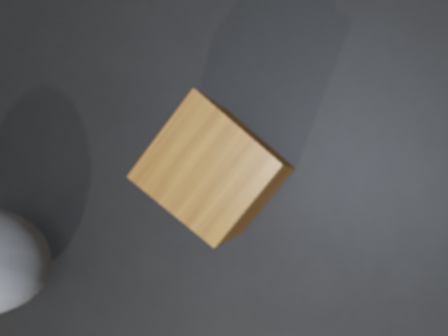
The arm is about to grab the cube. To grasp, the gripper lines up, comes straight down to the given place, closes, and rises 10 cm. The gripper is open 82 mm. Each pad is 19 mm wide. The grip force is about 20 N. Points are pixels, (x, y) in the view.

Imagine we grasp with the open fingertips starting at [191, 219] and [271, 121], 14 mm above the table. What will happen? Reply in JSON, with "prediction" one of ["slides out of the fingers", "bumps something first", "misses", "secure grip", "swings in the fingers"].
{"prediction": "secure grip"}
